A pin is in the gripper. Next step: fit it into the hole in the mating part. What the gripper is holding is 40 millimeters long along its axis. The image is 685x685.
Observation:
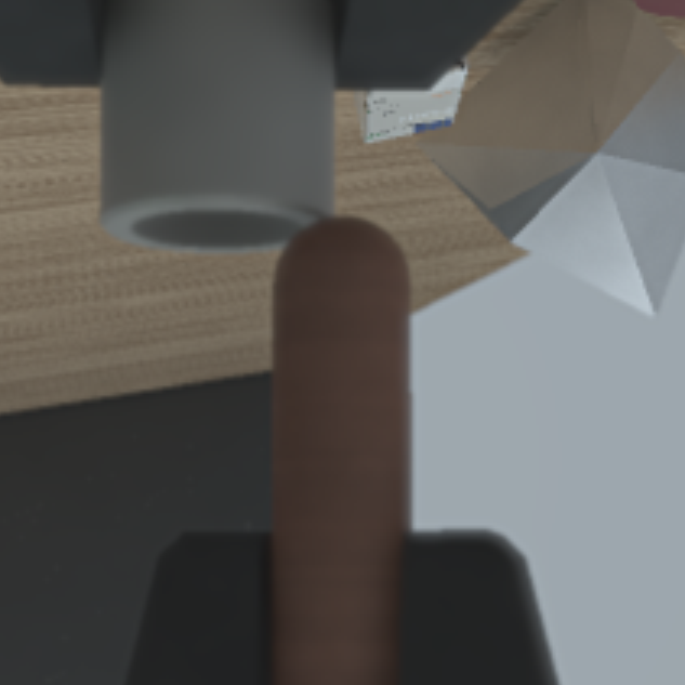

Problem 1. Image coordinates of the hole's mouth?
(217, 229)
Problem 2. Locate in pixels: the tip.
(341, 218)
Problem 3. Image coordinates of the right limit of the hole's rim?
(303, 229)
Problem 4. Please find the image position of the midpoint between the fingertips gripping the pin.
(345, 533)
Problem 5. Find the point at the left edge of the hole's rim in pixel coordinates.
(130, 229)
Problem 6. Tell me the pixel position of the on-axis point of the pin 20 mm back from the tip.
(342, 519)
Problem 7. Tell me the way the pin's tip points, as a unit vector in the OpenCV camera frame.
[0.00, -1.00, 0.09]
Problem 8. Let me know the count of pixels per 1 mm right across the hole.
14.5
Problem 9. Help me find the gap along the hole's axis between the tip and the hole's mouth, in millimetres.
0.2
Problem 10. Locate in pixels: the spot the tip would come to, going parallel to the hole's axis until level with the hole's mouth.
(341, 216)
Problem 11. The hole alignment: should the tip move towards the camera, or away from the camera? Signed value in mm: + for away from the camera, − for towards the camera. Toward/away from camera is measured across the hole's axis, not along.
+3.9
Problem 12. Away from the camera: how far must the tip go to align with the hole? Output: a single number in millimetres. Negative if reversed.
+3.9
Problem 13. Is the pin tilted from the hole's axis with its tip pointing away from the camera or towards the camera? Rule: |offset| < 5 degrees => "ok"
ok
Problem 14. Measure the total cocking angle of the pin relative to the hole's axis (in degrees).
0
